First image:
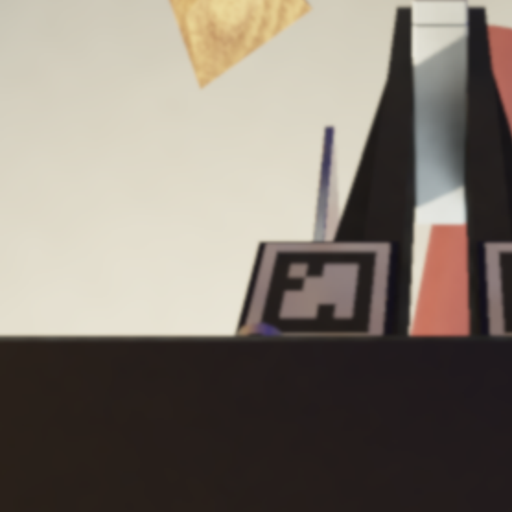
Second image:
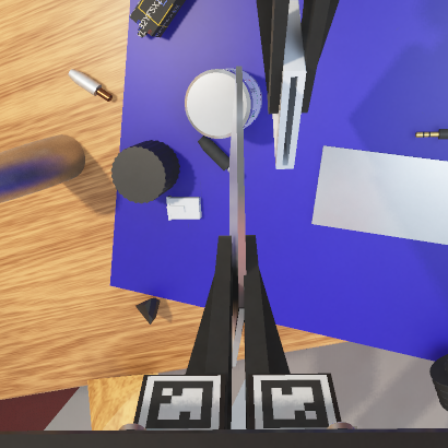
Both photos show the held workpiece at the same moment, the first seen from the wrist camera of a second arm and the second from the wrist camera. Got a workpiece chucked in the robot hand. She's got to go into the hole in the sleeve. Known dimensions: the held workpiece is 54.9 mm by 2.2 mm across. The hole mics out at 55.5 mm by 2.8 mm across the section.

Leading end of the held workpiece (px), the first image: (322, 200)
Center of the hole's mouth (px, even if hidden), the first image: (441, 128)
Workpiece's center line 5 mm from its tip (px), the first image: (323, 221)
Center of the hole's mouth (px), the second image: (289, 125)
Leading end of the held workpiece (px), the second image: (235, 118)
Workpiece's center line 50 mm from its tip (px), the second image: (235, 224)
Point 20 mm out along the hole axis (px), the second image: (292, 162)
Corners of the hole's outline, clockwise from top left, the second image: (290, 76), (298, 76), (288, 165), (282, 165)
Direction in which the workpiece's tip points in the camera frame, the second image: [0.00, -0.86, 0.51]
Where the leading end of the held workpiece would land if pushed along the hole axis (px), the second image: (234, 104)
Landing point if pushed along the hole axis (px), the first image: (319, 166)

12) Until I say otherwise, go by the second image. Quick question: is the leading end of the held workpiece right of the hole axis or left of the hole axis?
Left

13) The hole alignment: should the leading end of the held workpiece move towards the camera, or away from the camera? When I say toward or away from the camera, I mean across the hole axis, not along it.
Away

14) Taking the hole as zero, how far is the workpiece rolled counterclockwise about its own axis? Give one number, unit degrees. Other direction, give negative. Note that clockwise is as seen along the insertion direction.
-4

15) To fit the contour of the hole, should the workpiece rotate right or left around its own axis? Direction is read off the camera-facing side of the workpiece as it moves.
Left

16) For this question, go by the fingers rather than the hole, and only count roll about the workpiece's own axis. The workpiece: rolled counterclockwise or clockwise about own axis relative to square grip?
Clockwise

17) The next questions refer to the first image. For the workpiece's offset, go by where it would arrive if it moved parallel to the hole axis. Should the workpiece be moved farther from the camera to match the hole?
Yes

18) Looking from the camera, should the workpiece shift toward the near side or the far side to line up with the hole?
Far side
